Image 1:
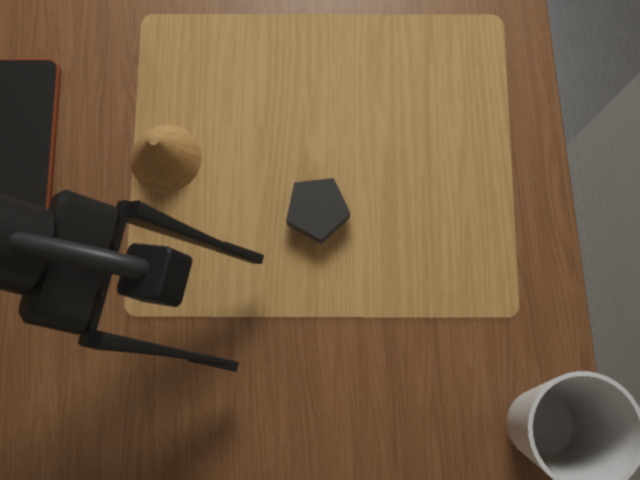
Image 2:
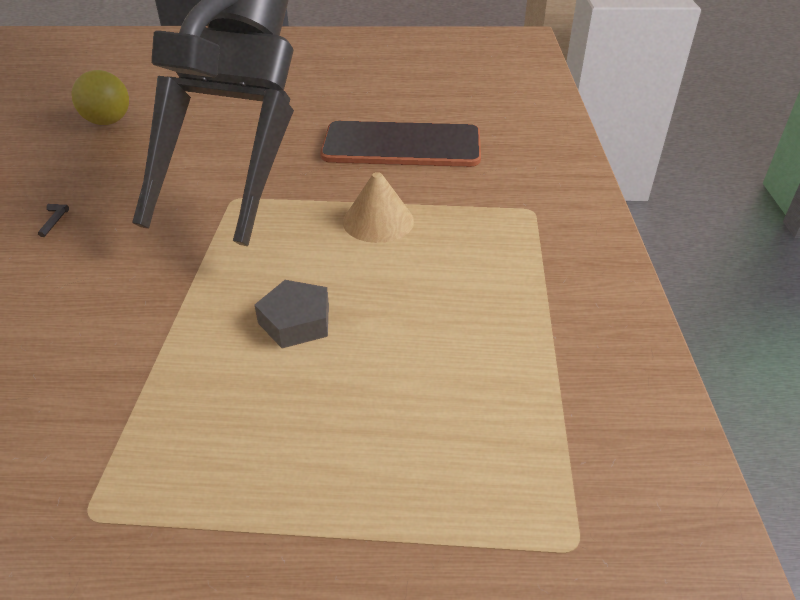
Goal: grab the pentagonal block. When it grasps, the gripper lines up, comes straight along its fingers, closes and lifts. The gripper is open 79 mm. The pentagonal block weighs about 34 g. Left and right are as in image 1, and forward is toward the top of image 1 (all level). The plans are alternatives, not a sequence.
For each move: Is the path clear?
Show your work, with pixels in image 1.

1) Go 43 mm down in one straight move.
Path of the gripper's tip: [246, 312] to [251, 317]
Height above the table: 35 mm to -7 mm
After 31 mm, a finger hits the table at [256, 269].
Answer: No.

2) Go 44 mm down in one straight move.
Path of the gripper's tip: [246, 312] to [251, 317]
Height above the table: 35 mm to -9 mm
After 31 mm, a finger hits the table at [256, 269].
Answer: No.

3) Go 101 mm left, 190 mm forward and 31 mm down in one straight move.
Path of the gripper's tip: [246, 312] to [142, 104]
Height above the table: 35 mm to 4 mm
After 93 mm, a finger hits the cone at [153, 145].
Answer: No.
